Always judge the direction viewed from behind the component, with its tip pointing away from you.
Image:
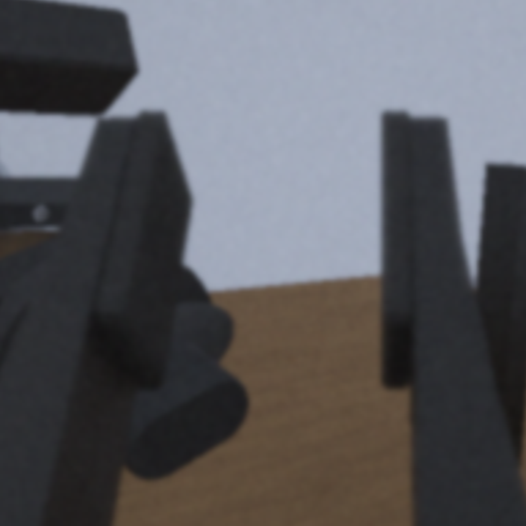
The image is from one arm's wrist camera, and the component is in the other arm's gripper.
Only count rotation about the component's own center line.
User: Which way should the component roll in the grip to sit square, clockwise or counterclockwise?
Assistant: Counterclockwise
